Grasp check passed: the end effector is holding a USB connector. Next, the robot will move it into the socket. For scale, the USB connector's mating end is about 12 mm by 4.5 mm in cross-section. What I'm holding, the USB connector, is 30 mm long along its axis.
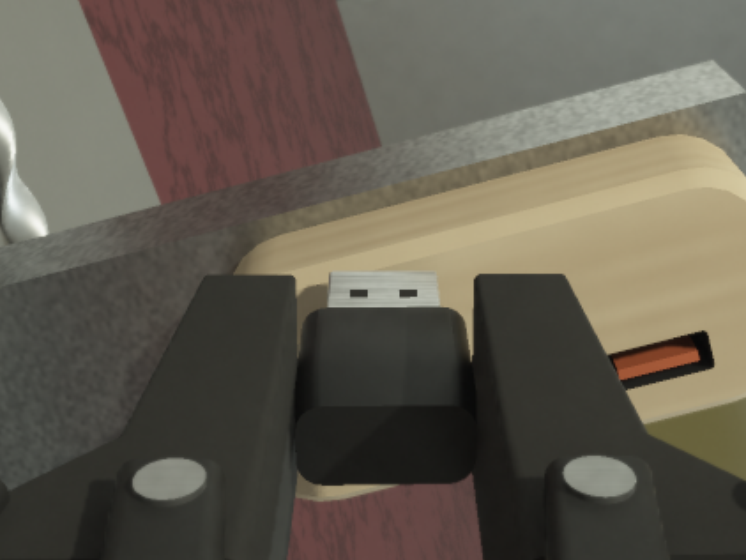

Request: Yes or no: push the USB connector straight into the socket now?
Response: No. Roll the USB connector 15° anticlockwise, as seen from its tail end. Shift the USB connector 28 mm to the right and 18 mm further from the camera. Then guide it straight in.

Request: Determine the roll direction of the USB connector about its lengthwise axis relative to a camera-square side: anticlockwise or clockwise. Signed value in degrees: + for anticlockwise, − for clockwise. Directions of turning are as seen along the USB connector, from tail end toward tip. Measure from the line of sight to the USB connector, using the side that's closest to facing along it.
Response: -1

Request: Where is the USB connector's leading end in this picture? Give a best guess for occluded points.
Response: (383,288)

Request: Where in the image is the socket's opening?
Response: (658,362)

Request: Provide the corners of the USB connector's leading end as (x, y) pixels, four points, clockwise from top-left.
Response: (329,270), (436,269), (436,306), (329,307)

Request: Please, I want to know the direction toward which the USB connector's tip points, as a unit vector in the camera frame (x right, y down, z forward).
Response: [-0.03, -0.28, 0.96]

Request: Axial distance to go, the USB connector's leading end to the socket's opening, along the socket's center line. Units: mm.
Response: 2 mm

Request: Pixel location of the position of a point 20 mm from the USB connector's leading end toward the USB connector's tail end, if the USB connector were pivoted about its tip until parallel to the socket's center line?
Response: (383,378)

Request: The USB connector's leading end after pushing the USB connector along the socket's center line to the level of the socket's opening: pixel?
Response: (383,281)

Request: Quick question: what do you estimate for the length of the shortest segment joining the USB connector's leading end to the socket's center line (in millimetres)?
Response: 34 mm
